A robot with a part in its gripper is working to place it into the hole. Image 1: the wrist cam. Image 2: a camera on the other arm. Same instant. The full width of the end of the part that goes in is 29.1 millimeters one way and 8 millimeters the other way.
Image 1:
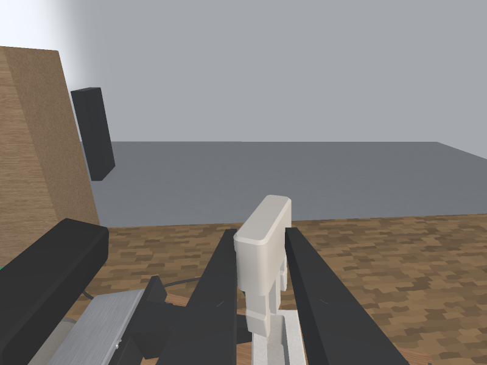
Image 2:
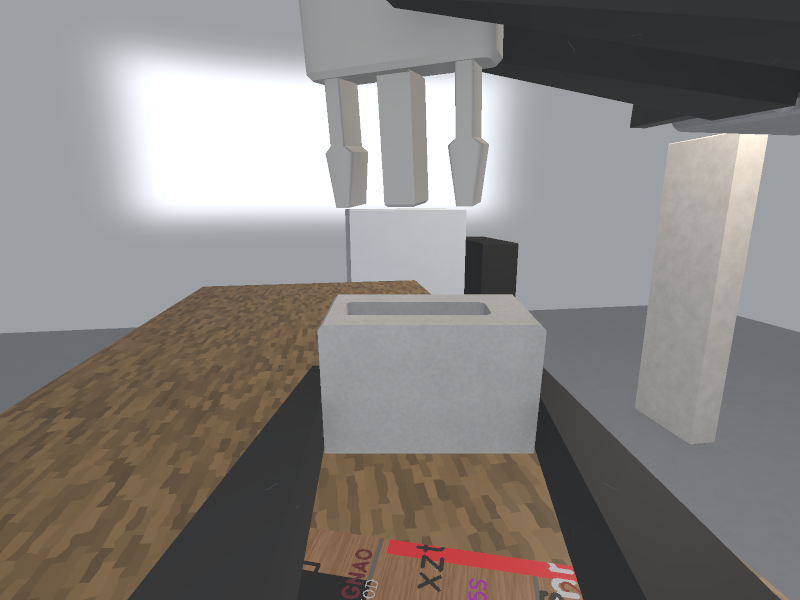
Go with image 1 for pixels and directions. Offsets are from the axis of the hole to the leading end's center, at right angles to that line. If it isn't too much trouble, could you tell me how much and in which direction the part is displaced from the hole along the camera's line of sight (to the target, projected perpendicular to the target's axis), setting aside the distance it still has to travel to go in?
1.8 mm away from the camera

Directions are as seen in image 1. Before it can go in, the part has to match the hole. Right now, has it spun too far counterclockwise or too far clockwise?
clockwise

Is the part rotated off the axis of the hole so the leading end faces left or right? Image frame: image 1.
Right

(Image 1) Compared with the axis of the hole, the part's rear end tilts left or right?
Left

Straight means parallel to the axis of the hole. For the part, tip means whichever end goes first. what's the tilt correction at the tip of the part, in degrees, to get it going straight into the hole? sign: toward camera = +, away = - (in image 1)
-3°

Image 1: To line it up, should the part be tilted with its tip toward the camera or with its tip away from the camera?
Tilt it 3° with its tip away from the camera.

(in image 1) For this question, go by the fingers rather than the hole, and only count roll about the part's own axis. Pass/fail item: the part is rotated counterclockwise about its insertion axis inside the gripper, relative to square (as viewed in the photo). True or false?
False

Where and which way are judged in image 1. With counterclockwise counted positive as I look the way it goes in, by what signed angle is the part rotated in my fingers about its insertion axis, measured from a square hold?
-24°
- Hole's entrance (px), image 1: [277, 345]
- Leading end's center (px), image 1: [269, 306]
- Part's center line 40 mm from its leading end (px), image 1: [265, 221]
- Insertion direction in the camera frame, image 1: [0.03, 0.91, 0.42]
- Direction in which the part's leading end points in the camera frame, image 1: [0.06, 0.93, 0.37]
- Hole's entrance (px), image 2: [416, 308]
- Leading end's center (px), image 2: [407, 204]
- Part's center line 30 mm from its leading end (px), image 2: [399, 18]
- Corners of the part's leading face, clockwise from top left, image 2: [335, 208], [354, 203], [481, 201], [472, 206]
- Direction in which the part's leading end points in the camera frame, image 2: [0.05, 0.95, 0.31]
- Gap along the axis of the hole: 21.3 mm
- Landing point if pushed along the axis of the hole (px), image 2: [406, 313]
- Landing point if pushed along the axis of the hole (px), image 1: [268, 340]

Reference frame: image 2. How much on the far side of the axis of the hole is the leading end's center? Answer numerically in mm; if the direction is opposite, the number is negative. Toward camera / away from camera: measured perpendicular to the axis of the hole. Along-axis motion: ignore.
-3.7

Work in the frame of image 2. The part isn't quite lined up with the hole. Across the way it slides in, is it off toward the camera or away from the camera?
toward
